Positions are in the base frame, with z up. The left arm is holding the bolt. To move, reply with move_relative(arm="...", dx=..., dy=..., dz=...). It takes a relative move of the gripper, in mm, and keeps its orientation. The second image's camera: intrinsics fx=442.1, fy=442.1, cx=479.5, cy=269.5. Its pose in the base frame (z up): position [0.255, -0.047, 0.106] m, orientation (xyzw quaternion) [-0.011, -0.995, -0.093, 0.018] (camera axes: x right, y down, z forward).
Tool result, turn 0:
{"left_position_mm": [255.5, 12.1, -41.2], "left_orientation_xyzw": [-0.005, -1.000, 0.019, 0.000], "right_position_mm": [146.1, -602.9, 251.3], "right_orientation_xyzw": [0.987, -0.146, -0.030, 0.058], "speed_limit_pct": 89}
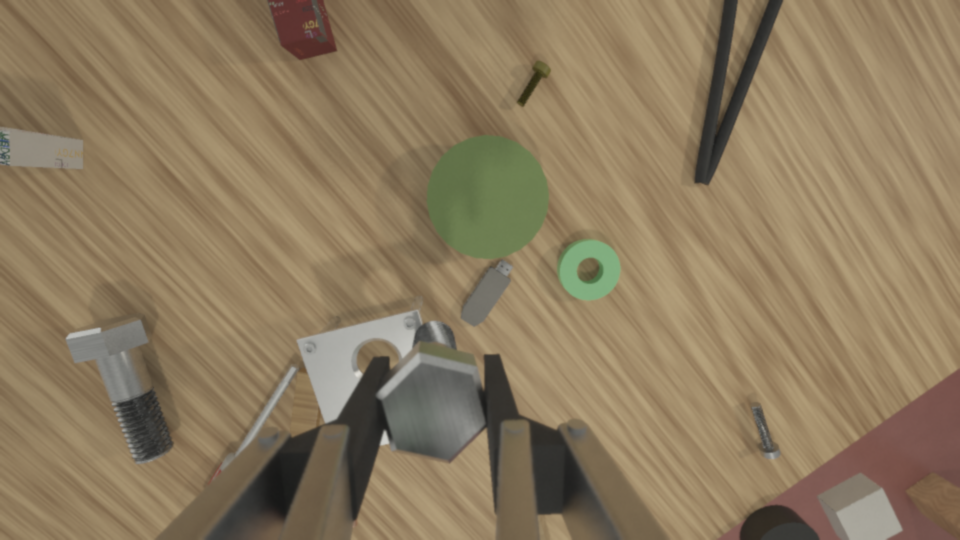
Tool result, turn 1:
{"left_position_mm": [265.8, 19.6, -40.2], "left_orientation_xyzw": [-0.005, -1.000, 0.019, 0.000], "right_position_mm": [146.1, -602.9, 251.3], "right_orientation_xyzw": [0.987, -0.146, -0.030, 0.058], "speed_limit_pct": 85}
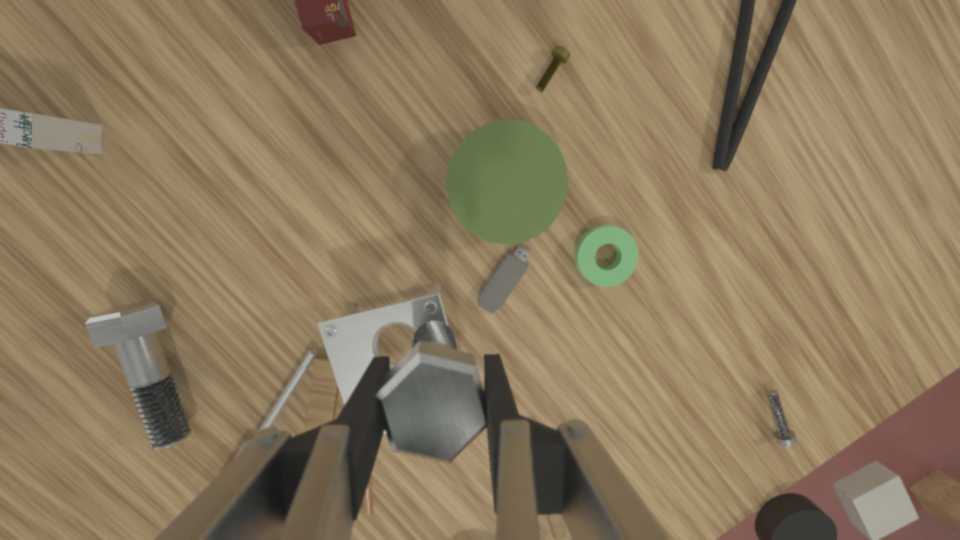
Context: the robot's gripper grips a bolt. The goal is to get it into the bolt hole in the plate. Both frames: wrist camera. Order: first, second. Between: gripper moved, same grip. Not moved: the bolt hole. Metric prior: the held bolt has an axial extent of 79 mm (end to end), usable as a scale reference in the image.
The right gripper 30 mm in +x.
move_relative(arm="right", dx=30.0, dy=0.0, dz=0.0)

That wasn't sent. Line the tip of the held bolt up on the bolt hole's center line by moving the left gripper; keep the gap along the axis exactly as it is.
move_relative(arm="left", dx=18.4, dy=4.9, dz=0.0)
